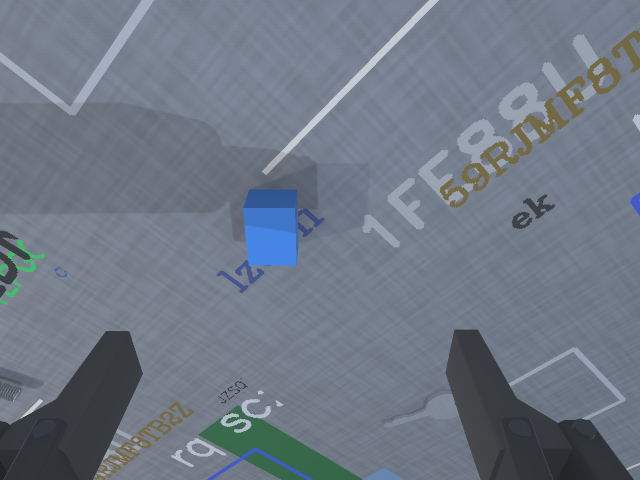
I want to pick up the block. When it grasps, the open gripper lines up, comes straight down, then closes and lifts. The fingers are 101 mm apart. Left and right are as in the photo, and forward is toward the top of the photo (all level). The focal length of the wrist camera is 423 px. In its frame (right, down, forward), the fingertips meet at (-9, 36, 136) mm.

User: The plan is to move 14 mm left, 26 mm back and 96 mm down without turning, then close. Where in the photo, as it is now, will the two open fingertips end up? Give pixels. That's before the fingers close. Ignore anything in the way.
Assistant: (187, 257) and (371, 256)

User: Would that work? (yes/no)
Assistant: yes

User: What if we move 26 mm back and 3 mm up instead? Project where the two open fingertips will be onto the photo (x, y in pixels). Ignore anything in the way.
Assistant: (149, 414) and (440, 414)

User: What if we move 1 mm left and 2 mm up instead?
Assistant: (130, 357) and (447, 356)

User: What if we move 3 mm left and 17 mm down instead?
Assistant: (145, 317) and (427, 316)
